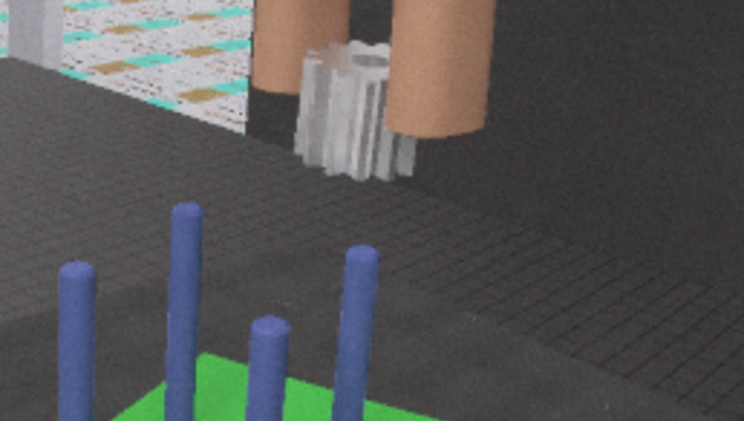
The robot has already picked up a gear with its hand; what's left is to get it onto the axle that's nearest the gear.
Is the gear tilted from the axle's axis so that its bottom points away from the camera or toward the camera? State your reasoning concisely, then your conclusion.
Bottom at [359, 155]
10 mm back along its center line: [365, 100]
If it were straight, that would be at [364, 99]
The difference has a component of 1.1 px toward the camera
At about 1.55 px/mm, that's 1.1 / 1.55 = 0.7 mm
Its top leans asin(0.7 / 10) = 4° that way, so its bottom points away from the camera
So: Away
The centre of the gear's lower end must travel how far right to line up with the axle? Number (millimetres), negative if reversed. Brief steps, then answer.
Bottom at [359, 155], axle at [363, 250]
Gap along the axis ≈ 17.9 mm
Pushed straight on, it lands at [350, 252]
Its miss has a component of 13.5 px left
Scale that way ≈ 5.7 px/mm
Offset = 13.5 / 5.7 = 2.4 mm
So: 2.4
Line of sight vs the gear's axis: 68 degrees
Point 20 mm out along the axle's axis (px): [374, 142]
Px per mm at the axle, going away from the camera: 2.1
